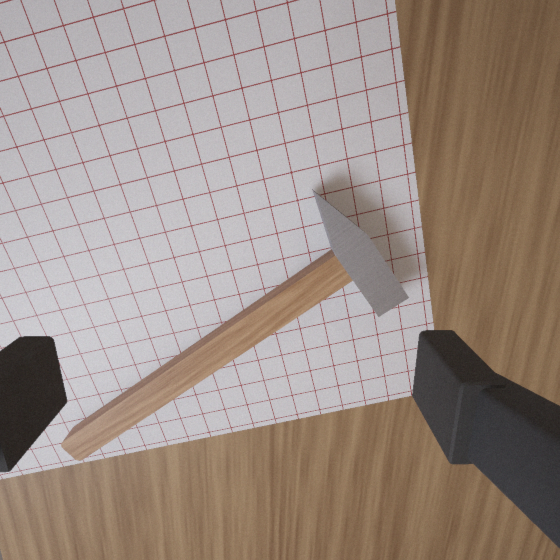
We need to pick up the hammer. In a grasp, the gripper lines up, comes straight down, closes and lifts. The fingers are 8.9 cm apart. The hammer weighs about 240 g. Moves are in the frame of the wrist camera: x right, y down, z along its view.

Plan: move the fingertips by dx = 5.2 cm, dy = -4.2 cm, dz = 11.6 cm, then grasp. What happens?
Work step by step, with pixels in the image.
Open fingertips: (275, 244) and (435, 242)
Their height above the table: 1.6 cm
Way in: clear.
The fingers overlap it by 0.4 cm from their tips.
Width at the pads: 3.1 cm
Once gripped, the pads press on it about 5° from head-on.
Weight: about 240 g
Center of mass: (333, 276), 2.3 cm horizontally from the middle of where it's gripped
The pads can hold that.
Answer: It's held firmly, and lifts cleanly.
